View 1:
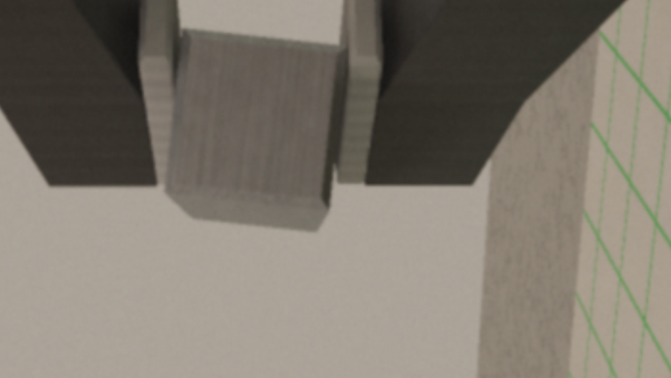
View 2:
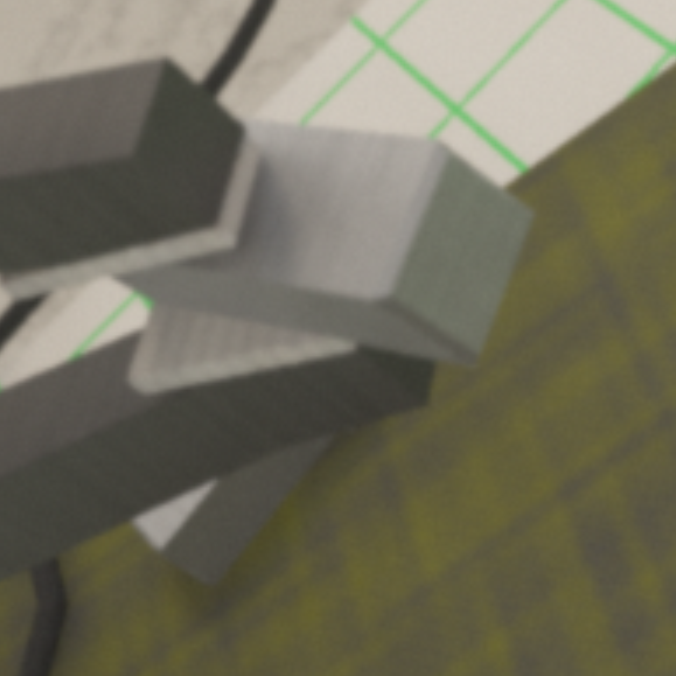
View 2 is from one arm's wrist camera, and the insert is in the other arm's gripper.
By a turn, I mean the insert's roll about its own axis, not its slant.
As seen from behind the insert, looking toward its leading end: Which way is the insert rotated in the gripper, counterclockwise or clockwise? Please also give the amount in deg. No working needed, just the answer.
7 deg clockwise
